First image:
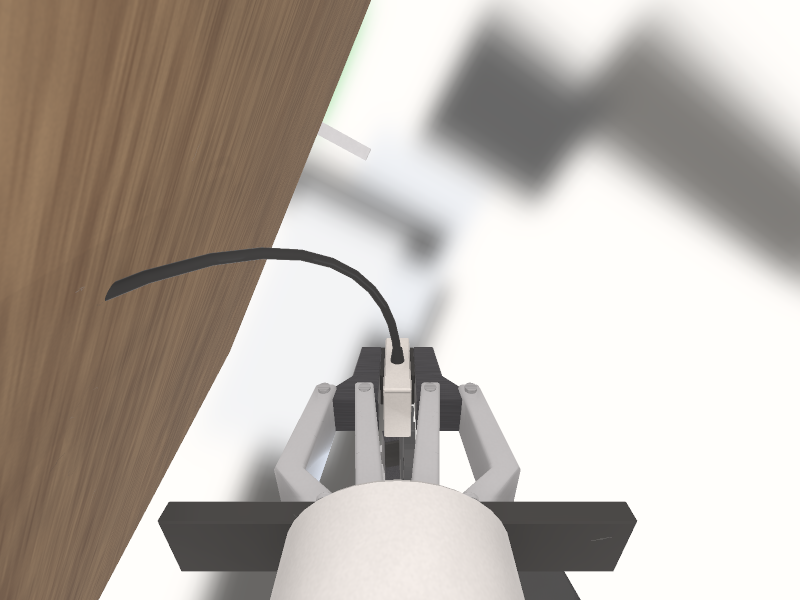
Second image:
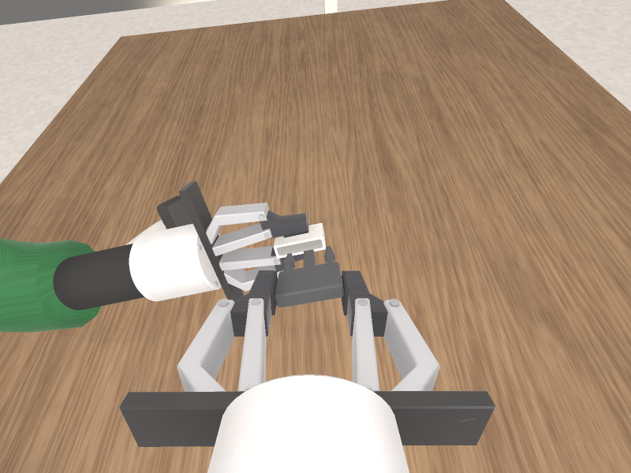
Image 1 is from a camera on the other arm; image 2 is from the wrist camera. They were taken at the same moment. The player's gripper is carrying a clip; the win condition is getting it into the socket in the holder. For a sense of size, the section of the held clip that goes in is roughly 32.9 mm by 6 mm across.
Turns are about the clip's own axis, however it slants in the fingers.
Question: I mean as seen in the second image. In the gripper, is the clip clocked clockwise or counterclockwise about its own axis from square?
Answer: Counterclockwise
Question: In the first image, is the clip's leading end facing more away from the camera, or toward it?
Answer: Toward
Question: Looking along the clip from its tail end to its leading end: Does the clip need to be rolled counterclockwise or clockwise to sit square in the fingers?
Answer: Clockwise
